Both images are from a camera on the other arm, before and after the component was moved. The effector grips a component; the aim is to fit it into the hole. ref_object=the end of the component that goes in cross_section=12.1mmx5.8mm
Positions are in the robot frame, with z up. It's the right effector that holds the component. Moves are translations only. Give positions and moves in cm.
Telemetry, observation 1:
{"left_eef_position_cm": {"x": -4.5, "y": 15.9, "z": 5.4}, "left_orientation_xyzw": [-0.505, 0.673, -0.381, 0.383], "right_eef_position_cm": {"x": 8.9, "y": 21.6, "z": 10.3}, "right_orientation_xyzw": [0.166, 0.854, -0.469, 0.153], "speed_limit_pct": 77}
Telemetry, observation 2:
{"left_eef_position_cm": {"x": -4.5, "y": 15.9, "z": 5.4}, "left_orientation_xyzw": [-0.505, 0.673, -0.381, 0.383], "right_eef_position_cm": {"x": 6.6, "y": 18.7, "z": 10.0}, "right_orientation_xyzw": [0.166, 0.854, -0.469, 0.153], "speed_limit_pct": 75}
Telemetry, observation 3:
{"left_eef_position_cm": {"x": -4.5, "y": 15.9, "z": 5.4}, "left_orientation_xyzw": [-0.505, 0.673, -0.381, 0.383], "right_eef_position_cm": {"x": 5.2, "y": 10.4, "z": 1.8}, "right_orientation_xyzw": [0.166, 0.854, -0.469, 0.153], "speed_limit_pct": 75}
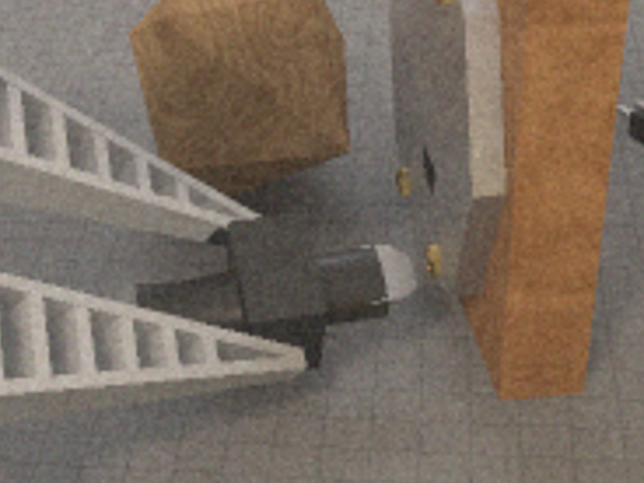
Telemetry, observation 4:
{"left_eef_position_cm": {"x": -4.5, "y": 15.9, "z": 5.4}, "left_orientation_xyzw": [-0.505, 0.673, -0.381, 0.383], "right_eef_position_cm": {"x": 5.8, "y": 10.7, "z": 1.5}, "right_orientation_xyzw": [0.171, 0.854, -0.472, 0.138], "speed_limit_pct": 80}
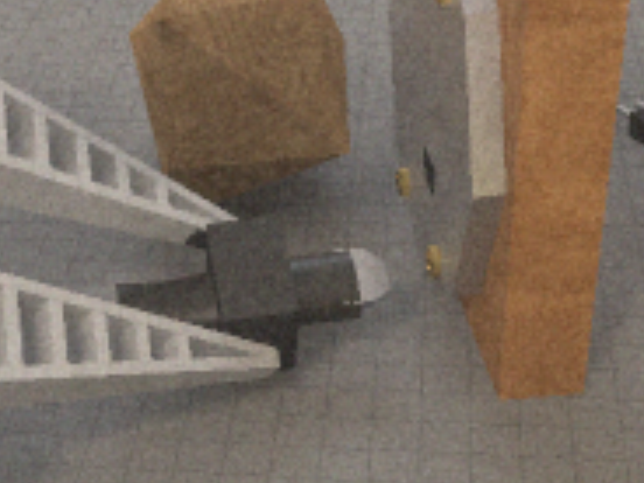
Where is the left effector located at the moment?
{"x": -4.5, "y": 15.9, "z": 5.4}

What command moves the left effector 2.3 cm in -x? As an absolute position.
{"x": -6.8, "y": 15.9, "z": 5.4}
